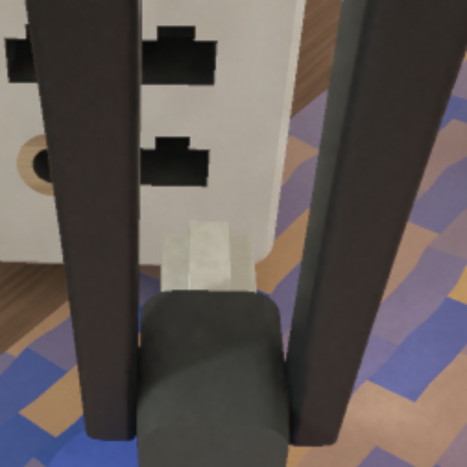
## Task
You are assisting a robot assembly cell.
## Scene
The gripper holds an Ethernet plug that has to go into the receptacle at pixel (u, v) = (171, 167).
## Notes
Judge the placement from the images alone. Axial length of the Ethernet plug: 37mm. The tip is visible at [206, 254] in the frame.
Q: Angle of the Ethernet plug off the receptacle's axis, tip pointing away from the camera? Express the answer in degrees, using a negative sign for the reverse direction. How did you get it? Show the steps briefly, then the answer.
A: If it were straight, the Ethernet plug would be seen about 39° from end-on
It's seen about 39° from end-on
Its rear end leans 39 - 39 = 0°
Final answer: 0
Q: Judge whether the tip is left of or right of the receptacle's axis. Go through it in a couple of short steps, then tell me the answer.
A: Tip at [206, 254], receptacle at [171, 167]
Gap along the axis ≈ 35.6 mm
Pushed straight in, it lands at [203, 109]
Its miss has a component of 31.7 px right
Scale that way ≈ 6.28 px/mm
Offset = 31.7 / 6.28 = 5.0 mm
Final answer: right
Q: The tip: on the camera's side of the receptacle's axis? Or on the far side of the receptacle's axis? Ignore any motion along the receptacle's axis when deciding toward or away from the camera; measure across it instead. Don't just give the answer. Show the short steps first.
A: Tip at [206, 254], receptacle at [171, 167]
Gap along the axis ≈ 35.6 mm
Pushed straight in, it lands at [203, 109]
Its miss has a component of 58.0 px towards the camera
Scale that way ≈ 5.49 px/mm
Offset = 58.0 / 5.49 = 10.6 mm
Final answer: camera's side
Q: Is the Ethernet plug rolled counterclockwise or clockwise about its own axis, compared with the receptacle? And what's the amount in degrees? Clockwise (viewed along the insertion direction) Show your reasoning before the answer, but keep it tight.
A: Across its tip, its midline runs from [162, 253] to [249, 254]
Matched to the receptacle, that would run from [162, 253] to [249, 254]
So it's rolled about 0°
Final answer: 0 degrees
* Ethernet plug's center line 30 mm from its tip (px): [211, 421]
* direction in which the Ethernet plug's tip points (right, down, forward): [0.04, -0.75, 0.66]
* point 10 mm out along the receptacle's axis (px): [170, 204]
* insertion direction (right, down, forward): [0.05, -0.75, 0.66]
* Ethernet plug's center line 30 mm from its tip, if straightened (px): [209, 422]
